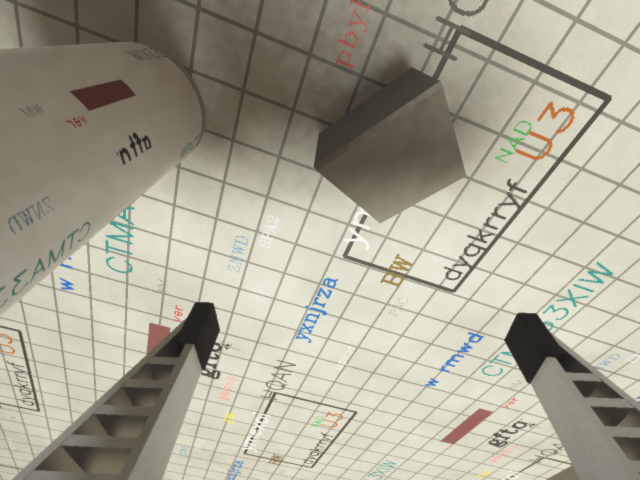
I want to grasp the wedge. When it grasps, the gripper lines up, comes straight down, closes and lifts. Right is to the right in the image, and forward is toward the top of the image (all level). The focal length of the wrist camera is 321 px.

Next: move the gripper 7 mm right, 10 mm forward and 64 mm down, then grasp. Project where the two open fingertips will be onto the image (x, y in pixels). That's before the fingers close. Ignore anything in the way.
(270, 197) and (468, 202)

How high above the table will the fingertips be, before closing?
25 mm

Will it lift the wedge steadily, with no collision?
No
